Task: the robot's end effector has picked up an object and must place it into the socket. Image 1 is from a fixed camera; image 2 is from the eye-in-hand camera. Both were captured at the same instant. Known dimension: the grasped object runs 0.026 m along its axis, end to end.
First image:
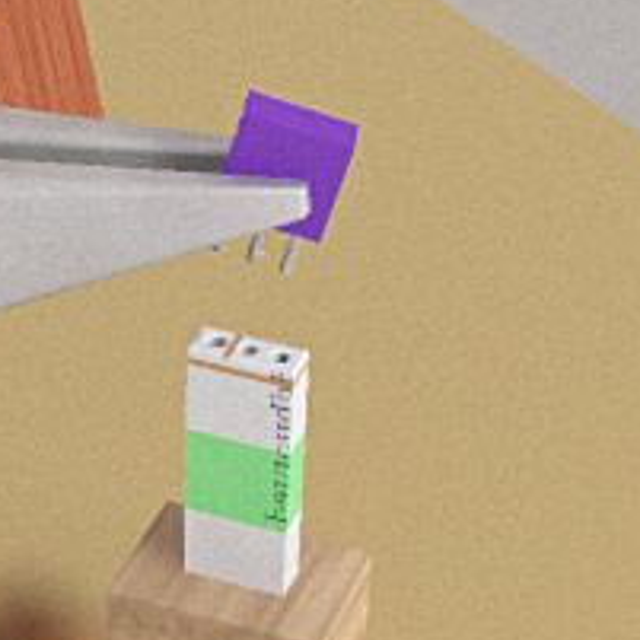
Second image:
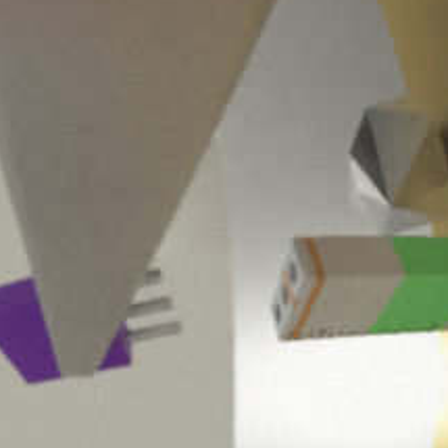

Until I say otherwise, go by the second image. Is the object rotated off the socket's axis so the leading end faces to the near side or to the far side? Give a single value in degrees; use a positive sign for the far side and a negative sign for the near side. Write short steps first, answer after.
If it were straight, the object would be seen about 85° from end-on
It's seen about 99° from end-on
Its rear end leans 99 - 85 = 14° to the far side, so its leading end points to the near side
Answer: -14
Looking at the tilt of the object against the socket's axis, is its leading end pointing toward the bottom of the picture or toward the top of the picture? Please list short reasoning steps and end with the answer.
Leading end at (172, 301)
20 mm back along its center line: (41, 331)
If it were straight, that would be at (28, 315)
The difference has a component of 17.7 px toward the bottom of the picture
At about 6.88 px/mm, that's 17.7 / 6.88 = 2.6 mm
Its rear end leans asin(2.6 / 20) = 7° that way, so its leading end points toward the top of the picture
Answer: Up
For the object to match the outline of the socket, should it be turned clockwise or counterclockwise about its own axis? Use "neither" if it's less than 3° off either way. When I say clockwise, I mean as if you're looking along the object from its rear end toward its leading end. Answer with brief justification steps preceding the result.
Across its leading end, its midline runs from (159, 269) to (182, 330)
Matched to the socket, that would run from (160, 277) to (182, 322)
So it's rolled about 14° counterclockwise
Answer: Clockwise
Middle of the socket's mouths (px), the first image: (248, 348)
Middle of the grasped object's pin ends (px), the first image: (252, 259)
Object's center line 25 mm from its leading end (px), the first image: (299, 125)
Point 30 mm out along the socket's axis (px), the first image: (253, 176)
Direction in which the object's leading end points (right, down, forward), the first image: [-0.34, 0.70, 0.63]
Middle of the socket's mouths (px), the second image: (284, 293)
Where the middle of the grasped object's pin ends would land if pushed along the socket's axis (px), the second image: (284, 293)
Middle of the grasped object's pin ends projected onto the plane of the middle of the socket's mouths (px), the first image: (249, 349)
